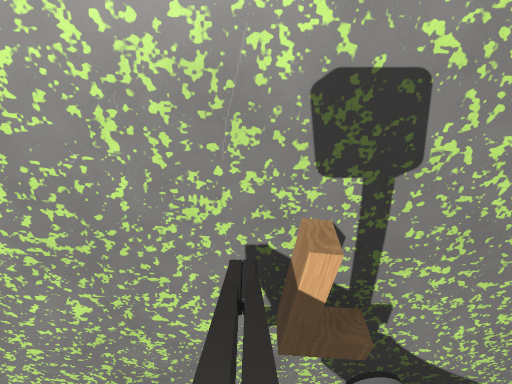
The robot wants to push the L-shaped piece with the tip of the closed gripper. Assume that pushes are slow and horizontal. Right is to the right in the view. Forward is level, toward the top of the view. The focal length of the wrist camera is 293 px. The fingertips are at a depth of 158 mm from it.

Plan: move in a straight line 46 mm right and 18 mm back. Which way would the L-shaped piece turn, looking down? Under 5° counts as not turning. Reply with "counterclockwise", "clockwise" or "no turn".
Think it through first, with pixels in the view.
The push goes from (243, 267) to (323, 289).
In the view, it goes mostly right.
The center of mass is at (313, 305). Projected to the push's height, it's at (315, 317).
The push's line passes above the center of mass.
Pushing right, above the center of mass, turns it clockwise.
Answer: clockwise

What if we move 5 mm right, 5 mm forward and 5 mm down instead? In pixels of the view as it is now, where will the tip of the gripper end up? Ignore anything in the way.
(252, 255)

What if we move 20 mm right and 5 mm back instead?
(280, 273)

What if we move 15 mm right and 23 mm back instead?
(269, 294)
